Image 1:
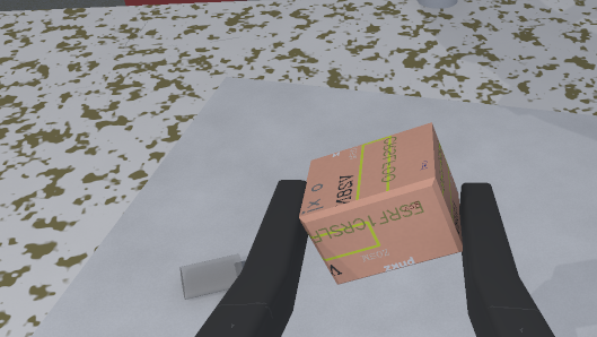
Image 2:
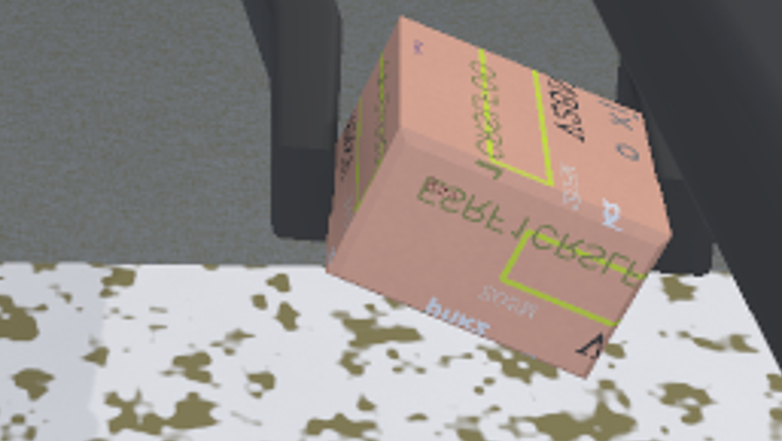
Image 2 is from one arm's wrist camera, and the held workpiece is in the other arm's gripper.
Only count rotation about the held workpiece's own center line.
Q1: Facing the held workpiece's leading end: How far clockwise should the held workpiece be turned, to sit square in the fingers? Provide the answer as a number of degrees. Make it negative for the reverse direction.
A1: -21
